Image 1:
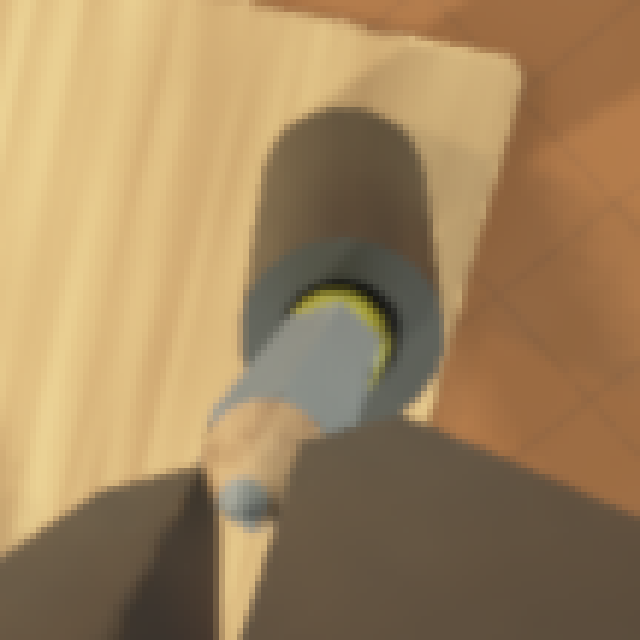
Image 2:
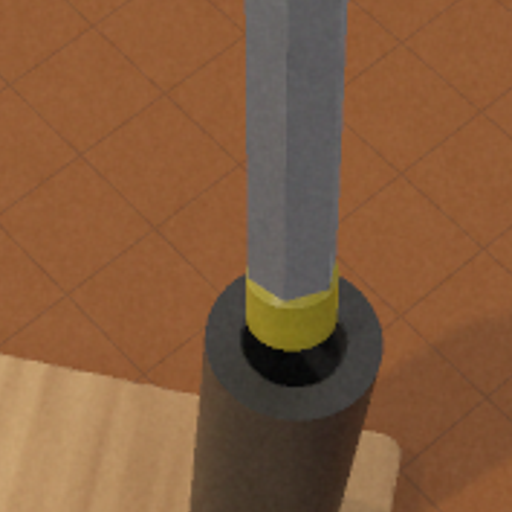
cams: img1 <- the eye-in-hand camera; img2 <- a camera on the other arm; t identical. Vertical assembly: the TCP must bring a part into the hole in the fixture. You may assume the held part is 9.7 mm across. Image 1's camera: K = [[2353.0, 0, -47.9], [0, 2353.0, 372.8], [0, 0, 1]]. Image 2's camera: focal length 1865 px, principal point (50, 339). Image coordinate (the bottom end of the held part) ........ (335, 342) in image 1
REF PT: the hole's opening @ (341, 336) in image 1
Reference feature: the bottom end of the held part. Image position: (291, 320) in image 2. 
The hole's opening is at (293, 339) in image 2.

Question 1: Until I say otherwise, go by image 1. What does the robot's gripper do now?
Swing the part's back end 4 degrees right and 12 degrees to the far side, pivoting on its leading end. Move the part 0.5 mm right and 0.5 mm to the far side. Then push it straight in.
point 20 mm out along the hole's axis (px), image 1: (340, 407)
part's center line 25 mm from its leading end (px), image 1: (315, 376)
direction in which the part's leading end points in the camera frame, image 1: [0.22, -0.13, 0.97]
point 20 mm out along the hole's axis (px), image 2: (310, 246)
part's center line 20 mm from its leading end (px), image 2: (293, 191)
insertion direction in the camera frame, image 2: [0.03, 0.46, 0.89]
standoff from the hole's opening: 3.4 mm
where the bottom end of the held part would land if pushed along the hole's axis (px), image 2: (288, 335)
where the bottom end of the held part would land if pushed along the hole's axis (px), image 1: (335, 331)
